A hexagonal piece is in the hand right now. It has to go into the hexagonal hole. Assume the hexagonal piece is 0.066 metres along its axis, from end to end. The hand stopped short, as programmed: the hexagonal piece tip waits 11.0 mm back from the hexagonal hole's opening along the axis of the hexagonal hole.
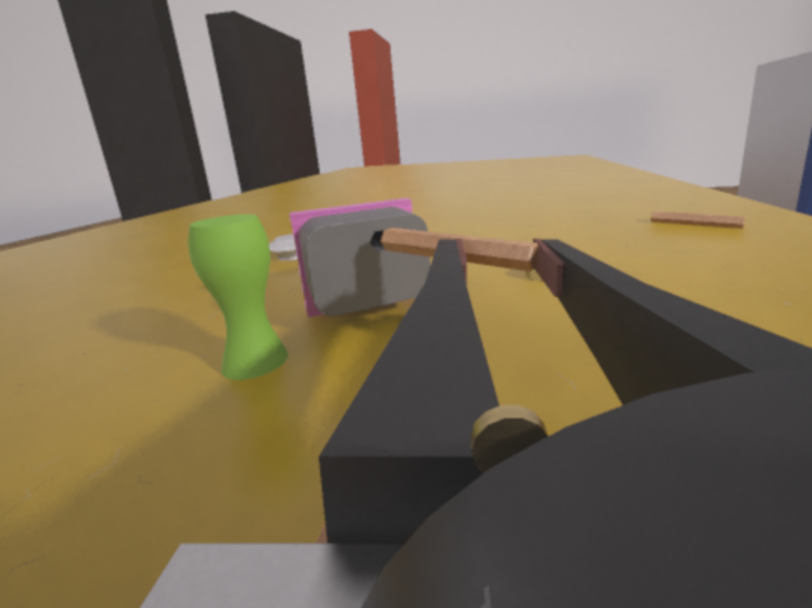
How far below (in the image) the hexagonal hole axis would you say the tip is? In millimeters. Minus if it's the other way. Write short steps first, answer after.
Tip at [388, 239], hexagonal hole at [381, 240]
Gap along the axis ≈ 11.0 mm
Pushed straight in, it lands at [380, 234]
Its miss has a component of 6.5 px up in the image
Scale that way ≈ 2.13 px/mm
Offset = 6.5 / 2.13 = 3.1 mm
So: -3.1

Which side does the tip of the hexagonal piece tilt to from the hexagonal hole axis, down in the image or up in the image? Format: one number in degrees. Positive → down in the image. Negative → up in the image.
1

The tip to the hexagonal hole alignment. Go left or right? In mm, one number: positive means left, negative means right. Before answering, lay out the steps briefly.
Tip at [388, 239], hexagonal hole at [381, 240]
Gap along the axis ≈ 11.0 mm
Pushed straight in, it lands at [380, 234]
Its miss has a component of 0.0 px left
Scale that way ≈ 2.12 px/mm
Offset = 0.0 / 2.12 = 0.0 mm
So: 0.0

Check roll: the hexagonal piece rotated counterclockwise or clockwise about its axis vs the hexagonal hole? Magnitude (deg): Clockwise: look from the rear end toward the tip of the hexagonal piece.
4° clockwise

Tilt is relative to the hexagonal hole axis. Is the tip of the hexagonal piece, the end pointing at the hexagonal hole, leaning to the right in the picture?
No

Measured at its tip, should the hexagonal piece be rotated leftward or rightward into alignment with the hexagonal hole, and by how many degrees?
Rightward, 33°
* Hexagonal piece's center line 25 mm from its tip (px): [436, 245]
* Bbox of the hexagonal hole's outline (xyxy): [369, 229, 392, 251]
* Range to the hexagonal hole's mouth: 18.7 cm
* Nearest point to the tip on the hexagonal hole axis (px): [388, 245]
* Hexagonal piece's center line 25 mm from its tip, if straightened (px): [407, 252]
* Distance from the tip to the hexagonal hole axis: 3.1 mm
